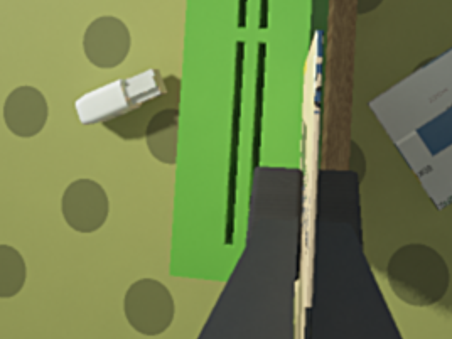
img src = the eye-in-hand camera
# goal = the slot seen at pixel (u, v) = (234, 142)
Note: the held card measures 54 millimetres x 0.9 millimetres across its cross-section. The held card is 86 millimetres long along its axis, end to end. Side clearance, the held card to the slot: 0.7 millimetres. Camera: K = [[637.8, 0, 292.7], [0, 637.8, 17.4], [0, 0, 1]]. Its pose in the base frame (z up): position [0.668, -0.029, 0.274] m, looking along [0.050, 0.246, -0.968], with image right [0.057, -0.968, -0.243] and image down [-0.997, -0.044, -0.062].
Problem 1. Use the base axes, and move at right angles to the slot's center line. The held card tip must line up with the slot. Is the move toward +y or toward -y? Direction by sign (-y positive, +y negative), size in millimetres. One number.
-19

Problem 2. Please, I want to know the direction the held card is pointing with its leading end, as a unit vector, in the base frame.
[-0.08, 0.24, -0.97]

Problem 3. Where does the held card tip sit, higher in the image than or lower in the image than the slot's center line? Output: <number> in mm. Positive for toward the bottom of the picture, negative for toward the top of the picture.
+6

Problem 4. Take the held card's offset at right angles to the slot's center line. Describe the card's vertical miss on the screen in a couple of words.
Too far down

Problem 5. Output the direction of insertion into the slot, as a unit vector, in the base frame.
[0.00, 0.10, -1.00]

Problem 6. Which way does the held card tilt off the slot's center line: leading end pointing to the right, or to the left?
left

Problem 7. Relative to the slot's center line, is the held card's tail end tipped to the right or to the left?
right

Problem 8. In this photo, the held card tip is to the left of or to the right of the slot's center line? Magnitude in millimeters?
19 mm right

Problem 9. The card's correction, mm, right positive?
-19 mm

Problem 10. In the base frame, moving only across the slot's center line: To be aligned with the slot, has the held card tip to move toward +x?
yes

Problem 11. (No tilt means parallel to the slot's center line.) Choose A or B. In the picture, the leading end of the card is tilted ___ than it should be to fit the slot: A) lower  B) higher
A

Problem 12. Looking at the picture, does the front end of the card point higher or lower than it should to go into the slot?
lower

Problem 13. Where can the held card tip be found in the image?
[301, 167]

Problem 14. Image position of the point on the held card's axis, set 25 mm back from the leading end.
[303, 178]

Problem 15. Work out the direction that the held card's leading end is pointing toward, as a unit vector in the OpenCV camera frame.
[0.00, 0.13, 0.99]

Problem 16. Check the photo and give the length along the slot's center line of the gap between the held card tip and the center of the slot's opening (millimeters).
3

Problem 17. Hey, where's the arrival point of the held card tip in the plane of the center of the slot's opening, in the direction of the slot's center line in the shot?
[303, 165]
